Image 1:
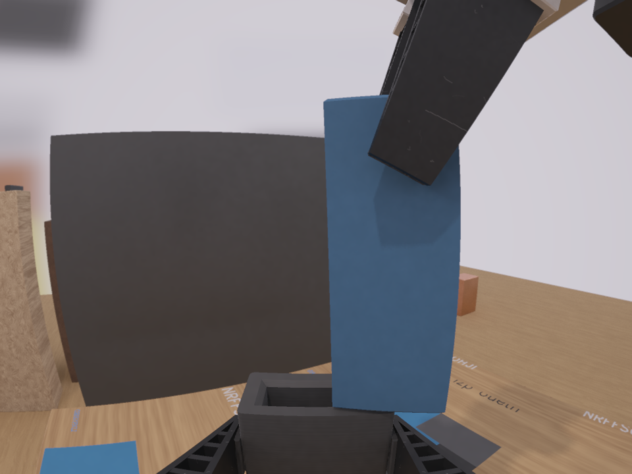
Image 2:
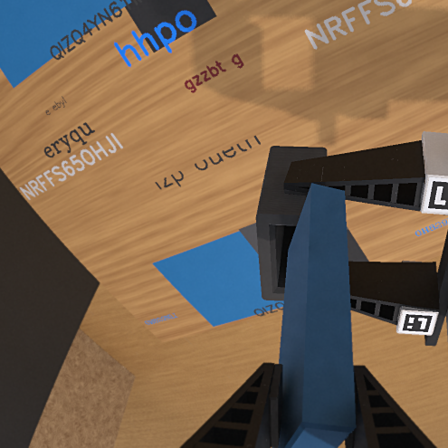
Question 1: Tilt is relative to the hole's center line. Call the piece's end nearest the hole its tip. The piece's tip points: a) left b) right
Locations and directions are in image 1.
b
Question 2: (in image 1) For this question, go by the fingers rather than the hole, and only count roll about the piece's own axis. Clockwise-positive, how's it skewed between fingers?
+14.6°
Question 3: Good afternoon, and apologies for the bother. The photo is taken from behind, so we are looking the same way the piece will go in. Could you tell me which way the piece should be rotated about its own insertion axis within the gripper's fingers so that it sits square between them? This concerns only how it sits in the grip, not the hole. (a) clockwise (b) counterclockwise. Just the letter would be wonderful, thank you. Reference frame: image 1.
b
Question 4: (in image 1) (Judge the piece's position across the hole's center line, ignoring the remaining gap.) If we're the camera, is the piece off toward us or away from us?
toward us
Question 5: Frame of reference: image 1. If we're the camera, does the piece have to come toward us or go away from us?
away from us
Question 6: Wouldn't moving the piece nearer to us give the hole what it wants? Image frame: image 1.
No
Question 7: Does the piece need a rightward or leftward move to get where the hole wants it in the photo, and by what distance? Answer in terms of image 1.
Leftward, 24 mm
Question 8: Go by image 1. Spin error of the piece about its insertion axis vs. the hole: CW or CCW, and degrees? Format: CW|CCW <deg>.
CW 14.6
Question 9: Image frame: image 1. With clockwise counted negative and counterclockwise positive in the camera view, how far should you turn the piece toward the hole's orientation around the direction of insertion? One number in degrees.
+14.6°
